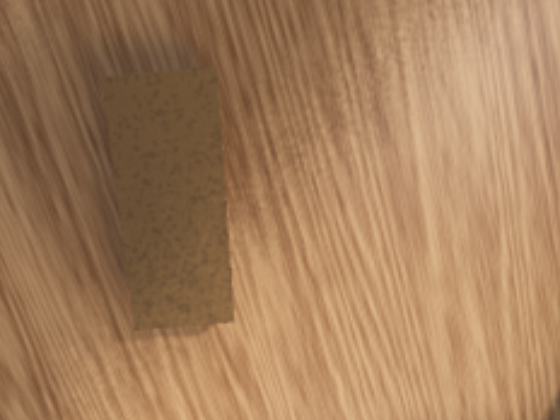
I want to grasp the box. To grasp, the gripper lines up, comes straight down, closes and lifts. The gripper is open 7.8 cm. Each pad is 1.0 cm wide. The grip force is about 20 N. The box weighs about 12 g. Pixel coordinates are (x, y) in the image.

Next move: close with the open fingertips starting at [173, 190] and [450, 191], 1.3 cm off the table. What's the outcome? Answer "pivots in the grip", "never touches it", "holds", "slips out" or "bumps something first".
bumps something first
